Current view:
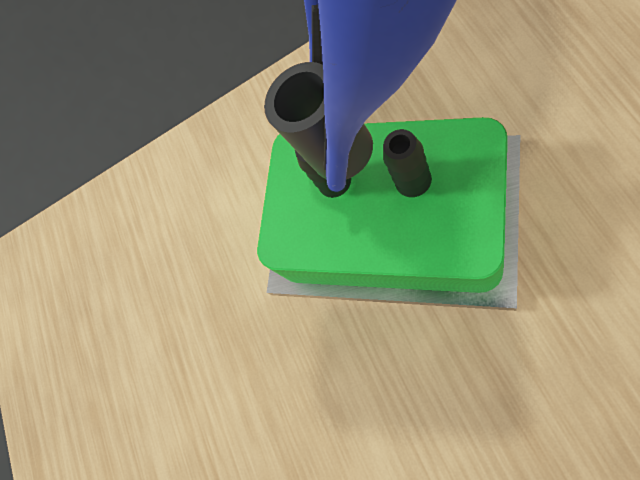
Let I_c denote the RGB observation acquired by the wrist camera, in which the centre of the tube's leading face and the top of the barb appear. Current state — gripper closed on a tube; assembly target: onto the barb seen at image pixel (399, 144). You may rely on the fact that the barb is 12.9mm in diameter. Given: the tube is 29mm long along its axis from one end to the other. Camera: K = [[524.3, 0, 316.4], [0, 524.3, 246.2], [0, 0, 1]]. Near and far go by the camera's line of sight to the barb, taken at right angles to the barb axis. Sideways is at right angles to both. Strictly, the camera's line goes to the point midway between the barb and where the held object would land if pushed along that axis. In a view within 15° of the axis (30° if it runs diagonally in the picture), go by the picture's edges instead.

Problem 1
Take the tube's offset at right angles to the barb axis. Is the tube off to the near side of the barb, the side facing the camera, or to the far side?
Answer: near
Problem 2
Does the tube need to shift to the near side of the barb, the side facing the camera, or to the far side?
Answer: far
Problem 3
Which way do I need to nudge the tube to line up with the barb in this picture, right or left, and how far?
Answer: Right, 15.6 mm
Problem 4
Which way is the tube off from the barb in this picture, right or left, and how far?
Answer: Left, 15.6 mm
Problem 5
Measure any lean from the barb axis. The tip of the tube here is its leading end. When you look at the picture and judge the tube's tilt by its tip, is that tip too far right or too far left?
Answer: The tip is too far right.
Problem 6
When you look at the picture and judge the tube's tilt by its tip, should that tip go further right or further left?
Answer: The tip should go further left.
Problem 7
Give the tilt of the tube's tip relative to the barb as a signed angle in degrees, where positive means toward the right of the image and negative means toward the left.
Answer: +4°
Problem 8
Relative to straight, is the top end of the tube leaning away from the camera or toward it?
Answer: It leans 3 degrees away from the camera.
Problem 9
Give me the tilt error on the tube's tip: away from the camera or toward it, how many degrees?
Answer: Toward the camera, 3°
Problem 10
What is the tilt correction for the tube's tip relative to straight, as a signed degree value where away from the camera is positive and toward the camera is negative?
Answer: +3°
